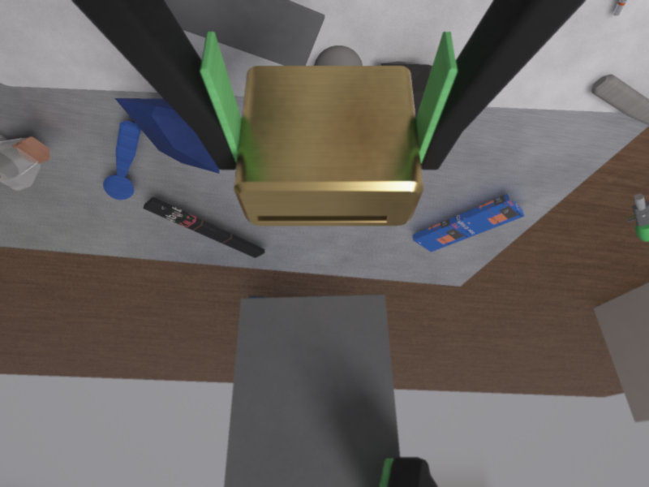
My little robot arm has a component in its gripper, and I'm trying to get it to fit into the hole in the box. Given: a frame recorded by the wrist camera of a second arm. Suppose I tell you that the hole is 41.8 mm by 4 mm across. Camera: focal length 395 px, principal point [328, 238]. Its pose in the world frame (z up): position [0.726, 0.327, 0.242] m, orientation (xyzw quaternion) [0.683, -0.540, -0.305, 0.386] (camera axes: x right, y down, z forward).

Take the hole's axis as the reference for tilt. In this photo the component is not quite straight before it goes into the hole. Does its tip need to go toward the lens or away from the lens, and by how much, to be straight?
Toward the lens, 4.9°
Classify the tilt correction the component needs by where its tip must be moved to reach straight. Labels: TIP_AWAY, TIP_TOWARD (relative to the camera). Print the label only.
TIP_TOWARD
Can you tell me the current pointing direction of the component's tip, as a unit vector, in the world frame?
[0.03, 0.03, -1.00]
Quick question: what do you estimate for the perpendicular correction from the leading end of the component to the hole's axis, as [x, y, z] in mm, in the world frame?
[-0.3, -2.5, -0.1]
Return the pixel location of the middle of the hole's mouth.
[321, 219]
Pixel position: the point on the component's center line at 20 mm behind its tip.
[313, 369]
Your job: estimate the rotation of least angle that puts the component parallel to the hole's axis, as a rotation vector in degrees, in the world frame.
[0, -5, 0]
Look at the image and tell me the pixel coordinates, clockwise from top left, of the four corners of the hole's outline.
[255, 216], [387, 216], [386, 221], [257, 221]
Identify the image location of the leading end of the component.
[313, 298]
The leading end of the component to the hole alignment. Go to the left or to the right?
right
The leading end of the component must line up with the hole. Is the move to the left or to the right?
right
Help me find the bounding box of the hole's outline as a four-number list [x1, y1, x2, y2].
[255, 216, 387, 221]
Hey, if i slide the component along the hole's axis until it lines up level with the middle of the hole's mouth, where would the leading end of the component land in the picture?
[314, 217]
